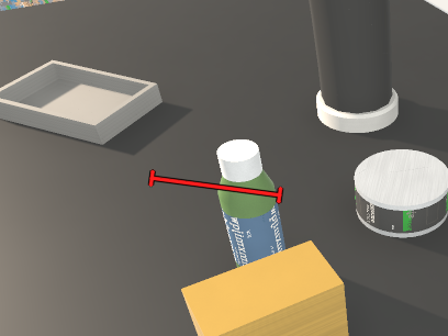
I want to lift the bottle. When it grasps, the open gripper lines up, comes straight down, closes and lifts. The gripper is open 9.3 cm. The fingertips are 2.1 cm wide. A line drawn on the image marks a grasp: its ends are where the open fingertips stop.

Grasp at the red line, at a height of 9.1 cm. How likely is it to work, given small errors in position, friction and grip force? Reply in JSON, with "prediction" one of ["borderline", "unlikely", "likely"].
{"prediction": "unlikely"}
